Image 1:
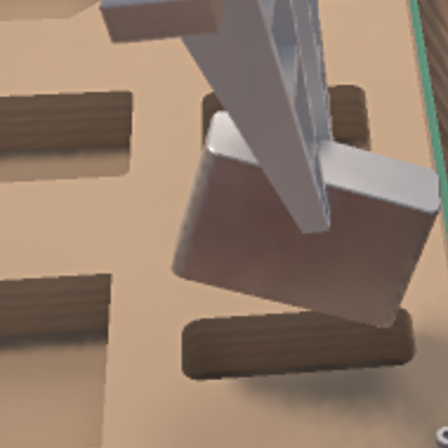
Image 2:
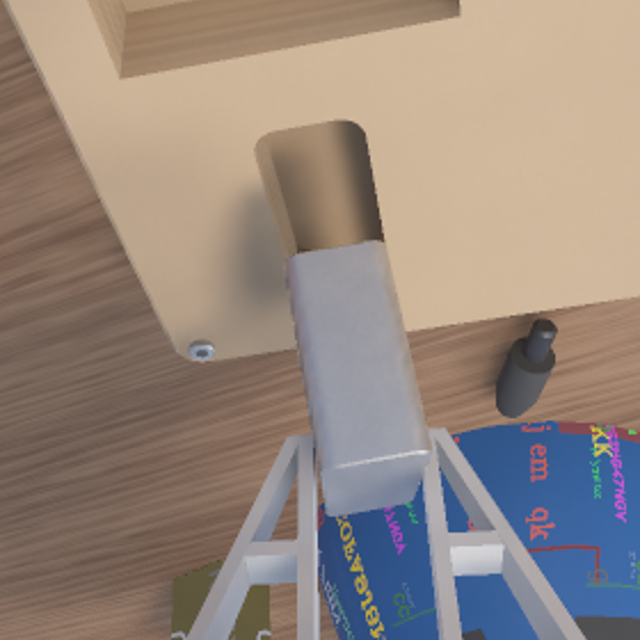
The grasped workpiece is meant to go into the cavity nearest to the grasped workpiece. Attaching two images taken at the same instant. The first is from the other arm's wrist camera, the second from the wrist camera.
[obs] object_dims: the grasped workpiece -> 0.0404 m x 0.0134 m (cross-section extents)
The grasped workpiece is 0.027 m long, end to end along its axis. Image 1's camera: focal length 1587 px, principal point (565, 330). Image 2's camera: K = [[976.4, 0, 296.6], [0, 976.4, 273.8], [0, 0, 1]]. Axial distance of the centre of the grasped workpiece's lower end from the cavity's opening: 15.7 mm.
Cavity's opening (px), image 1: (298, 341)
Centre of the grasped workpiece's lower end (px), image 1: (285, 281)
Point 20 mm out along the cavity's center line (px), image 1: (291, 263)
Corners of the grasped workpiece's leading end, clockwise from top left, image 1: (177, 231), (393, 285), (392, 331), (169, 276)
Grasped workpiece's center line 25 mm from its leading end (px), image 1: (324, 171)
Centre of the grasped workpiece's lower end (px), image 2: (336, 301)
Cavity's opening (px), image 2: (329, 228)
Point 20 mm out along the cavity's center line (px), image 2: (339, 330)
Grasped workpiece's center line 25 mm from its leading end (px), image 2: (370, 472)
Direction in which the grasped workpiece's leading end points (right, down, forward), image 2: [-0.17, -0.91, 0.37]
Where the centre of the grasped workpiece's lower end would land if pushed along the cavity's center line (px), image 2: (328, 222)
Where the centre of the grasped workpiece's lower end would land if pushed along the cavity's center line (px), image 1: (291, 342)

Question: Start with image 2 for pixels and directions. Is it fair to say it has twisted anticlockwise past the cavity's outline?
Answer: No

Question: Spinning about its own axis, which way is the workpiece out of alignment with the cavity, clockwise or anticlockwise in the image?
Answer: It's out clockwise.

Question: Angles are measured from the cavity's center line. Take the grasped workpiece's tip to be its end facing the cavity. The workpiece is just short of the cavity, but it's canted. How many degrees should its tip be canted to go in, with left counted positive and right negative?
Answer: -5°

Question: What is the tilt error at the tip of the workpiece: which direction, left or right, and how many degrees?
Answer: Left, 5°

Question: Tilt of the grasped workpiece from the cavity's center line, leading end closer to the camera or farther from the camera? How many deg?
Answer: Closer, 19°

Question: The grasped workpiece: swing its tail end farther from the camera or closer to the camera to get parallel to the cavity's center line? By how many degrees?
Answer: Closer, 19°
